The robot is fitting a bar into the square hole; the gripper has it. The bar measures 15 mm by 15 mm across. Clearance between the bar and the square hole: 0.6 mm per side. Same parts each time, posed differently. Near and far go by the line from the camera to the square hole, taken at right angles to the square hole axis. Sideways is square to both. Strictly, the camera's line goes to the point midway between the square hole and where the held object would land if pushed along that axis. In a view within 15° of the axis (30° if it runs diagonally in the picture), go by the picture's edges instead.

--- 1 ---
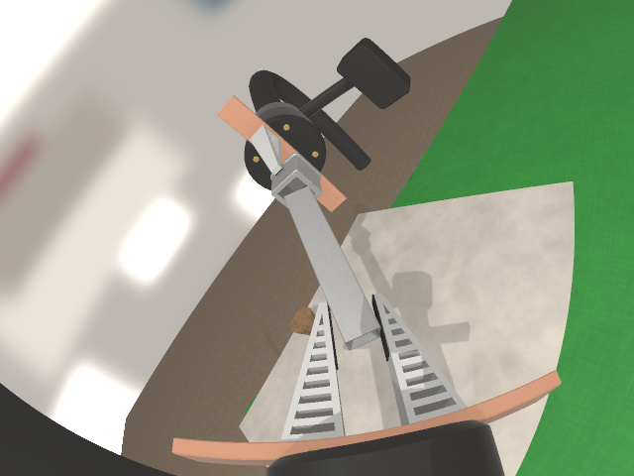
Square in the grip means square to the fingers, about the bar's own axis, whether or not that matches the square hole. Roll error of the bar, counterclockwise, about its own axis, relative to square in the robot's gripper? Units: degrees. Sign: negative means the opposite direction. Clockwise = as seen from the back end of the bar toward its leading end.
6
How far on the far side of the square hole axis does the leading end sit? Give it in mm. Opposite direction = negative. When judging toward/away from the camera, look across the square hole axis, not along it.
-1.7
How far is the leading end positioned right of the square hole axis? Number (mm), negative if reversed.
1.8
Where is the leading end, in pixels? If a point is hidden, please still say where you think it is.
(300, 200)
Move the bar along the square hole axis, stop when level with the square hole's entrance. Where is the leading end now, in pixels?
(299, 190)

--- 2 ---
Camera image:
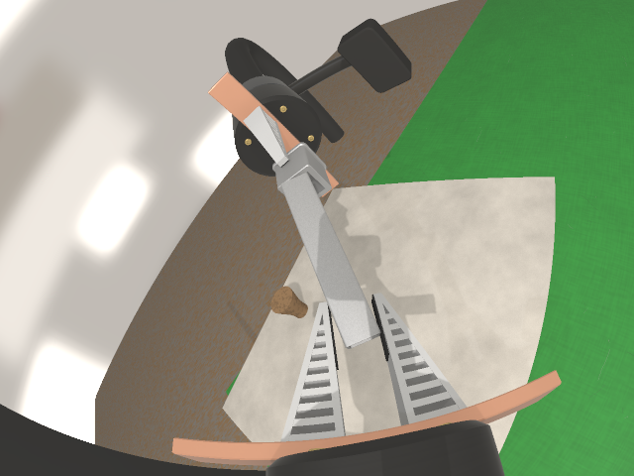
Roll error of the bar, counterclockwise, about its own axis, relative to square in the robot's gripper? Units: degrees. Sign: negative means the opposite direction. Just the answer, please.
7
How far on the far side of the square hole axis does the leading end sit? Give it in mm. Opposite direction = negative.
-6.2
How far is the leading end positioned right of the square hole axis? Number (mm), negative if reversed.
-3.9
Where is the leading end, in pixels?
(297, 186)
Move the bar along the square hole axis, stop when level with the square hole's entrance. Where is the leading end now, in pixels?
(296, 181)

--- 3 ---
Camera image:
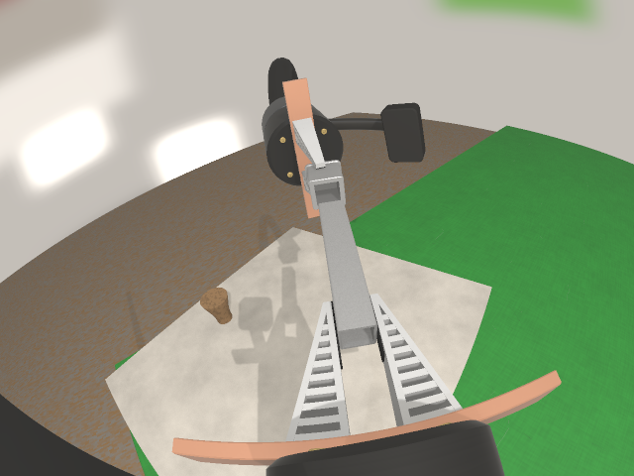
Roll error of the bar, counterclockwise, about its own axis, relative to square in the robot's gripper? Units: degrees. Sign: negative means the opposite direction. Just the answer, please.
0
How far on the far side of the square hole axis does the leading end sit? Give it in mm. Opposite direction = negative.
0.0
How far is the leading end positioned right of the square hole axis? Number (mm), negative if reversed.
0.0
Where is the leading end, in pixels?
(331, 212)
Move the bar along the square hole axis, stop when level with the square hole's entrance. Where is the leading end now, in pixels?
(327, 193)

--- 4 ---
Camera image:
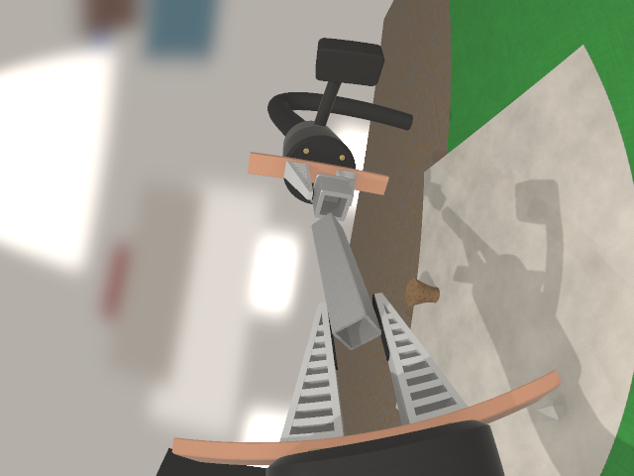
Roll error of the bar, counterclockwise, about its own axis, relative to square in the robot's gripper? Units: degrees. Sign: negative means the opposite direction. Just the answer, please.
26
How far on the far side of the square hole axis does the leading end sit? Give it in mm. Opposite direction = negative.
-3.4
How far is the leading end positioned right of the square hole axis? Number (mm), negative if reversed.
-6.5
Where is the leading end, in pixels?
(327, 227)
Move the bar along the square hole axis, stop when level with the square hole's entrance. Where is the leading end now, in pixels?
(323, 204)

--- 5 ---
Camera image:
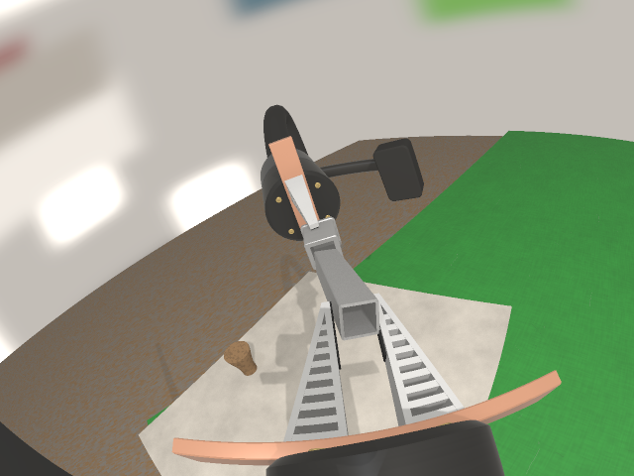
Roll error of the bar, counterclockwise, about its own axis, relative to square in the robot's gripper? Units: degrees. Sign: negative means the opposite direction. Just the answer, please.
-3
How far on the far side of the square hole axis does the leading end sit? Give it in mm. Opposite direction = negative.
0.1
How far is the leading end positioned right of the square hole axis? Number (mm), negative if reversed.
0.3
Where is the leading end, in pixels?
(326, 261)
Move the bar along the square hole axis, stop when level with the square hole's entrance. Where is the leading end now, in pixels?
(325, 253)

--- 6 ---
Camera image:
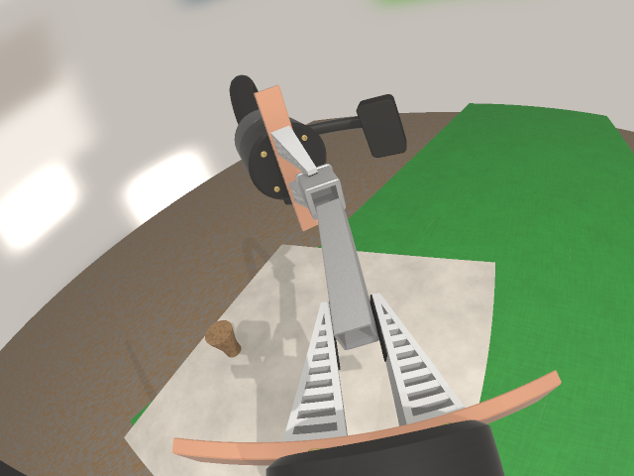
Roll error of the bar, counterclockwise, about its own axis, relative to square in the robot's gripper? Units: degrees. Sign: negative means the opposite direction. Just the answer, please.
14
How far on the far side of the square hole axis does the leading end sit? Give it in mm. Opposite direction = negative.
3.3
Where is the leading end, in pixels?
(331, 212)
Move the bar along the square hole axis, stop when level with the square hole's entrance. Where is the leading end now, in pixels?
(327, 204)

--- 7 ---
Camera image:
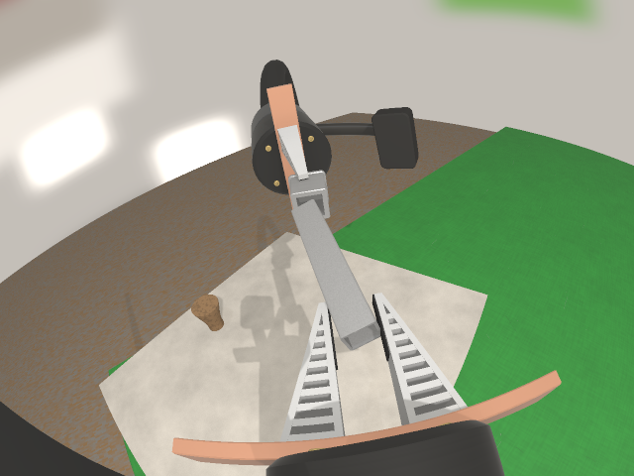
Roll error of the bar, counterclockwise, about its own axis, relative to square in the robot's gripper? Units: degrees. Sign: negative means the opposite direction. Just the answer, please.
16
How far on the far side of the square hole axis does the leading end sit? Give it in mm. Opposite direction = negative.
-3.9
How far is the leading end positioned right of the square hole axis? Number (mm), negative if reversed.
-2.6
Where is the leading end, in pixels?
(307, 213)
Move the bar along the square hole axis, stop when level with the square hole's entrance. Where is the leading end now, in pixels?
(306, 201)

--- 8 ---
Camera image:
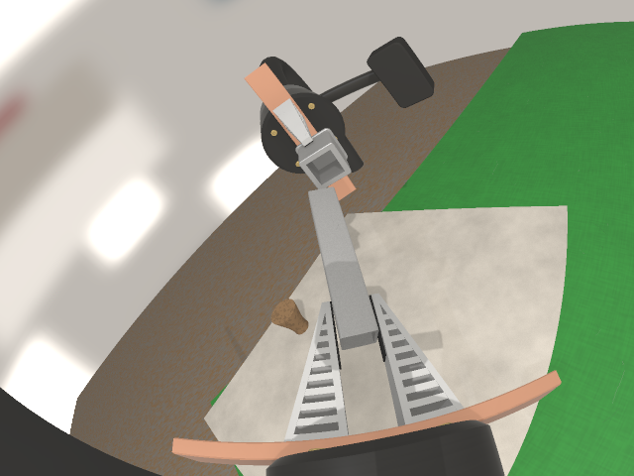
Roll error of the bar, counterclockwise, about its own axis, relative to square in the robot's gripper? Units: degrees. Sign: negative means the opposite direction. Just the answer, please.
0
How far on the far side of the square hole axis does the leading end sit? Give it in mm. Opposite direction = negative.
14.7
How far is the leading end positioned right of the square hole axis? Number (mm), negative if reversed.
-5.6
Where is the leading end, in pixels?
(322, 198)
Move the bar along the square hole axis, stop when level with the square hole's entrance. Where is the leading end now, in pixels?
(321, 191)
